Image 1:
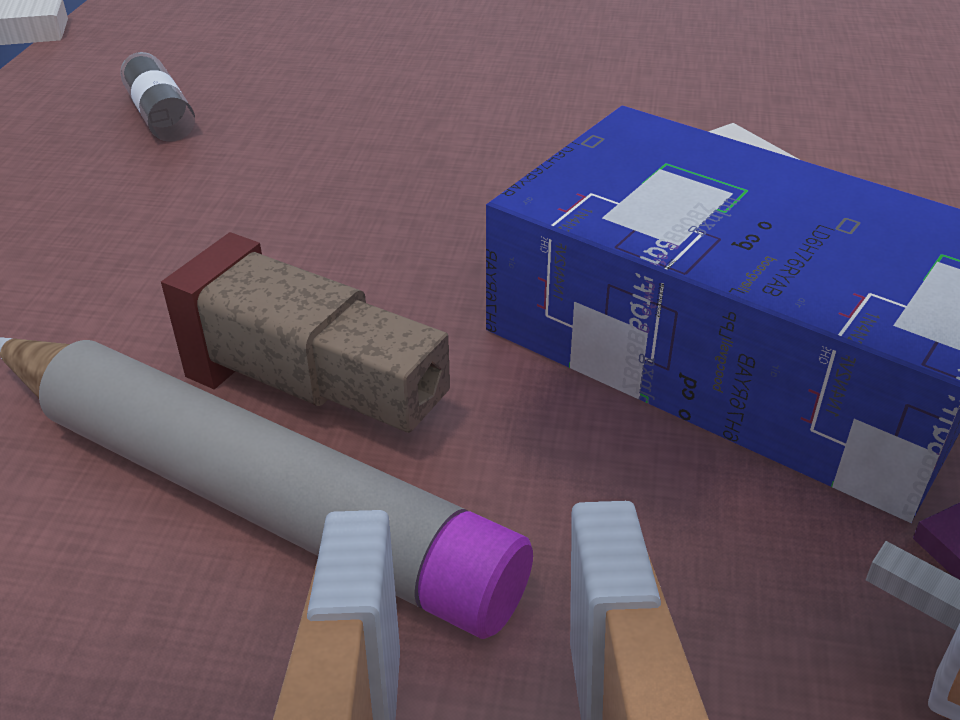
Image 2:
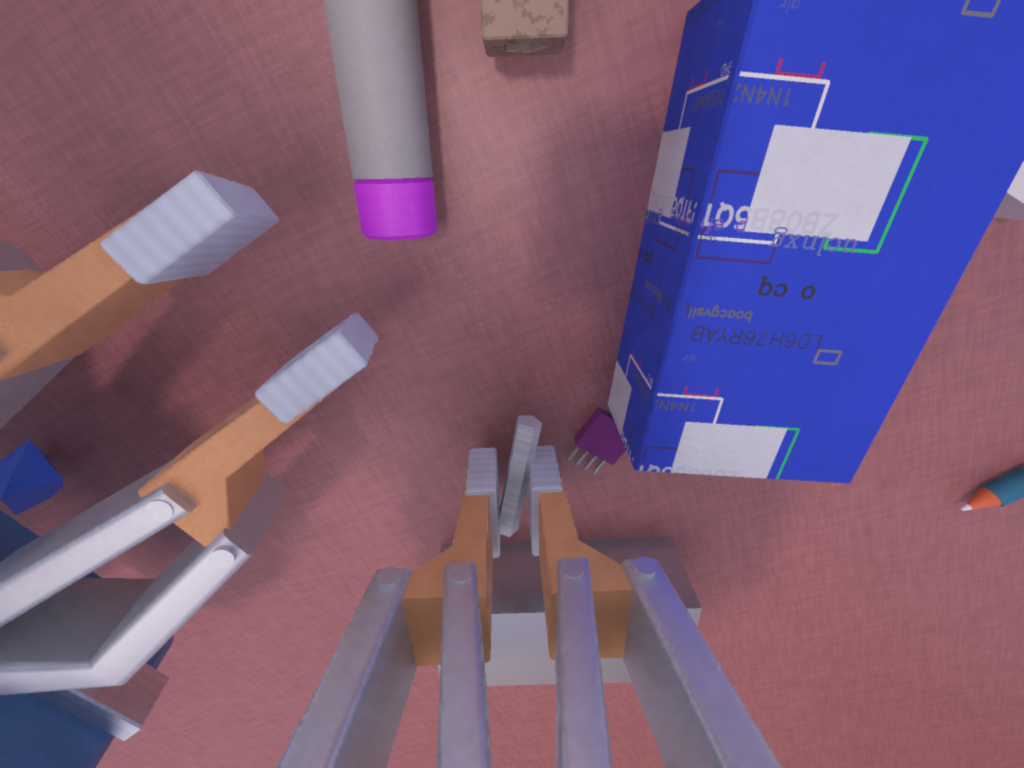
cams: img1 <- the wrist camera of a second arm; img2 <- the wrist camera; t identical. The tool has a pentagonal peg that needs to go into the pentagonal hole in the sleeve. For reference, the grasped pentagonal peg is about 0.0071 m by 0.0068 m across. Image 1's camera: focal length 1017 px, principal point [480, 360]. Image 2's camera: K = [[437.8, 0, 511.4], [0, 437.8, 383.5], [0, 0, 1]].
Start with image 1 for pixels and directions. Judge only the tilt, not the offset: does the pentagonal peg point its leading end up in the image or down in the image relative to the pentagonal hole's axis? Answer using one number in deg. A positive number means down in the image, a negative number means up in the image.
-8

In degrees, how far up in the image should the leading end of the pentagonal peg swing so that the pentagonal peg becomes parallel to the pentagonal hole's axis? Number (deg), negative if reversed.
-8

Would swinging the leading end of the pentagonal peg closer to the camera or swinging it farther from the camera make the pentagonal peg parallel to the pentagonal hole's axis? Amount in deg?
closer, 8°

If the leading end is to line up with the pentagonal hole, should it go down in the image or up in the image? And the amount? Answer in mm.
up, 0.1 mm

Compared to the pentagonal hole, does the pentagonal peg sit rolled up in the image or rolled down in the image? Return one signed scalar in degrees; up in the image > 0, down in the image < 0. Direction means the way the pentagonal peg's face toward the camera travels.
1
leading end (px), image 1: [877, 559]
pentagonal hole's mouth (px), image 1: [429, 383]
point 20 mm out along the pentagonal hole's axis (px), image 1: [521, 419]
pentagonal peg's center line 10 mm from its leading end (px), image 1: [938, 593]
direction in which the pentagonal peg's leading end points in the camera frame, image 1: [-0.75, -0.42, 0.51]
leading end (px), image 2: [529, 421]
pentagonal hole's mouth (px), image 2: [524, 47]
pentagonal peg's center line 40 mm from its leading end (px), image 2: [506, 527]
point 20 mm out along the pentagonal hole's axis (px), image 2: [525, 164]
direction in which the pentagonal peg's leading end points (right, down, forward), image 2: [0.16, -0.89, -0.43]
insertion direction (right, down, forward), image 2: [-0.03, -0.89, -0.45]
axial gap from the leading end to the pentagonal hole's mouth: 84.2 mm
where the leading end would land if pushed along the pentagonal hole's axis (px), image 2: [523, 47]
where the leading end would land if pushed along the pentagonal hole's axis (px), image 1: [429, 383]

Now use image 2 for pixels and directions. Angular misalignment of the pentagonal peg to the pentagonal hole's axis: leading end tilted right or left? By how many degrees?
right, 11°

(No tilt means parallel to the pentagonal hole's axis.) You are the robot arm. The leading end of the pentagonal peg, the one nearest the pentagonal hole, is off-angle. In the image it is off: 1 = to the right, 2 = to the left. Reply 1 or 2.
1
